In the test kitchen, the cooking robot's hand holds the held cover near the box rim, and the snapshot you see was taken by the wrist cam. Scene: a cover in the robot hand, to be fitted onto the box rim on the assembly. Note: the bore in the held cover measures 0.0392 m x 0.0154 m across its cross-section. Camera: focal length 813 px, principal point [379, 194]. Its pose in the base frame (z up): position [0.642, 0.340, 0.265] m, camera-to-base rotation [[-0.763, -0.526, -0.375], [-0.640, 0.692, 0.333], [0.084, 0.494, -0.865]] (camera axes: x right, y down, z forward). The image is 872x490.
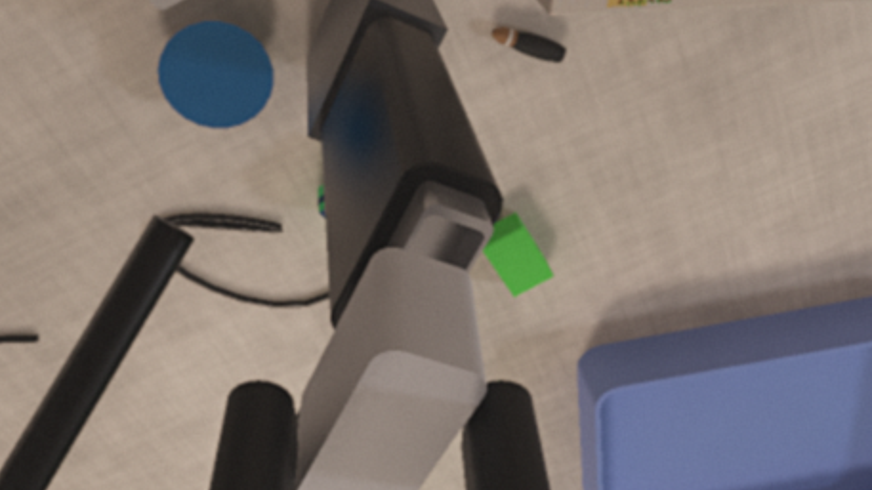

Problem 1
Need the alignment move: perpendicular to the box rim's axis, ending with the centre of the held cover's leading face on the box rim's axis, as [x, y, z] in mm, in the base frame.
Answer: [-8.2, -4.3, 0.0]
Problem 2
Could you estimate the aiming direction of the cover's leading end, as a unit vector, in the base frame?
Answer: [-0.02, -0.11, -0.99]
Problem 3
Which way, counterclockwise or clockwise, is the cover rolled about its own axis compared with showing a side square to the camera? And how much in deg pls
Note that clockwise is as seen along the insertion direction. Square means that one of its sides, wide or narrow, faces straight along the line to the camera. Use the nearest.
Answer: Clockwise, 23°
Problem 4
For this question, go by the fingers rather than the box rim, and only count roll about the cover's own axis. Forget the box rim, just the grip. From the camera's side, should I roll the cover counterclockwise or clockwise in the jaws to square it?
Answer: counterclockwise
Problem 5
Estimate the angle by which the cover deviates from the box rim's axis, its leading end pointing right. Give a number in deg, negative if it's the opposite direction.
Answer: 5
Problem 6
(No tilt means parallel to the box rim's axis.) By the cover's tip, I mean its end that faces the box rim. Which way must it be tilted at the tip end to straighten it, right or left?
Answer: left
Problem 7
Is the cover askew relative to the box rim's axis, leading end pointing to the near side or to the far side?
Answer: Near side
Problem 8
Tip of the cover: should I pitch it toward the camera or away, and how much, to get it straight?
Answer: Away, 3°
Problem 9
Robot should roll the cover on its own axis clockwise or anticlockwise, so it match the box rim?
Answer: clockwise
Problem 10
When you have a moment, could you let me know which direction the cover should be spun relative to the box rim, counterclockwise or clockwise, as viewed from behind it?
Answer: Clockwise
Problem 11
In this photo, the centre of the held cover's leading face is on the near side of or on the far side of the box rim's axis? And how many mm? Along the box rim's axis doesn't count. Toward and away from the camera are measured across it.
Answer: Near side, 3 mm
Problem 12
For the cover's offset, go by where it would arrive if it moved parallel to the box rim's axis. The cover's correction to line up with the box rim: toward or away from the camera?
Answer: Away
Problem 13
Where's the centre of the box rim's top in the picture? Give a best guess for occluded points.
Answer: [419, 290]
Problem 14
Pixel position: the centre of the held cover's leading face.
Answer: [381, 342]
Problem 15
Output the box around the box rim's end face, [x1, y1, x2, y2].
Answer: [347, 201, 497, 369]
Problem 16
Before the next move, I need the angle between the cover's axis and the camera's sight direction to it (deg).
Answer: 44°
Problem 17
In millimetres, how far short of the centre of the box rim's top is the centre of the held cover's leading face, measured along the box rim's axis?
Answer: 17 mm
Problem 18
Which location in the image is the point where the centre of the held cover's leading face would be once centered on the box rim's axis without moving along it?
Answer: [432, 348]
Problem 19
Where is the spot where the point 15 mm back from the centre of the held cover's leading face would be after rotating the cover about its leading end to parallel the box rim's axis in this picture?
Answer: [389, 403]
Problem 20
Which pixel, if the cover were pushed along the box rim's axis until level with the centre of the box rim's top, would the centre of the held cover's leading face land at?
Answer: [374, 284]
